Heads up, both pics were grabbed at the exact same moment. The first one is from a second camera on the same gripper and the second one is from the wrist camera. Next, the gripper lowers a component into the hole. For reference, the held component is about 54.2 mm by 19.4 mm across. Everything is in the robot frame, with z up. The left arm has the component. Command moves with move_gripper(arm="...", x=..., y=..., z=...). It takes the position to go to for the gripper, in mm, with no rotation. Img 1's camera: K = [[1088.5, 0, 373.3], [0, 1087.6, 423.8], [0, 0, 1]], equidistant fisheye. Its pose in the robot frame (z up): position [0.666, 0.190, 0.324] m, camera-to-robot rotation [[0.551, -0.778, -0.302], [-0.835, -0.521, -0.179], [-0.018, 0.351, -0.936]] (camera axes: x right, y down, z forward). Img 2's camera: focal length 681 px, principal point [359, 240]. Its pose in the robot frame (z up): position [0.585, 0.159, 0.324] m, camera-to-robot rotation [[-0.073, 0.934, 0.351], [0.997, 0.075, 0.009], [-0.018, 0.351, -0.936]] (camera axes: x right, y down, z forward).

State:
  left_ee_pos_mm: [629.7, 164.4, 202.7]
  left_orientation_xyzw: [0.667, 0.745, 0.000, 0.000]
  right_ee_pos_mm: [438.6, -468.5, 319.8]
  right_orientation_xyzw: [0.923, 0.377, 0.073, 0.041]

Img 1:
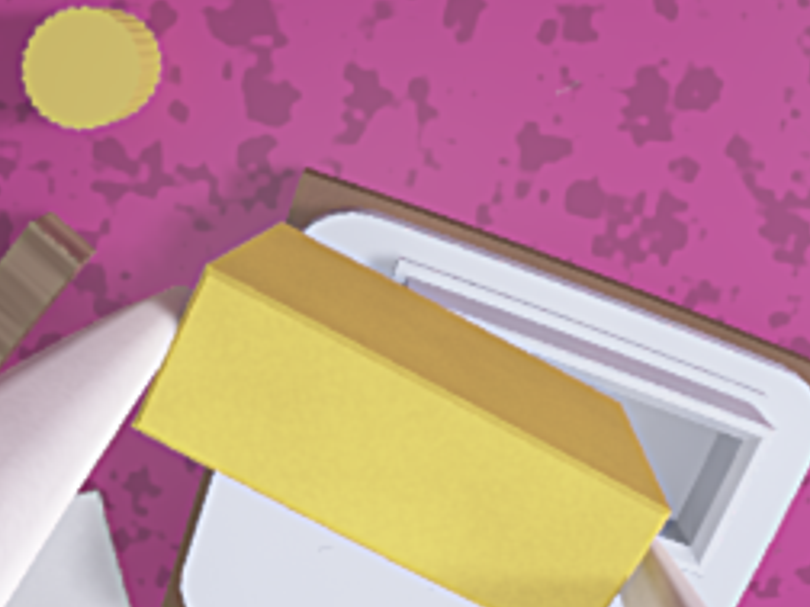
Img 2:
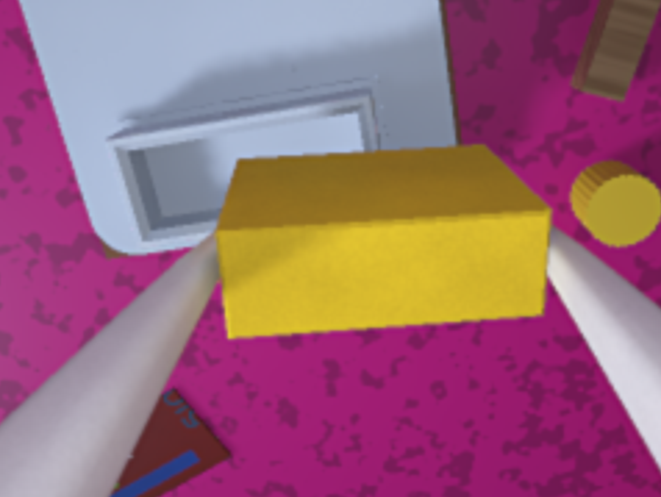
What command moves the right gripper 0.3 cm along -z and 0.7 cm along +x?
move_gripper(arm="right", x=445.6, y=-468.5, z=316.8)
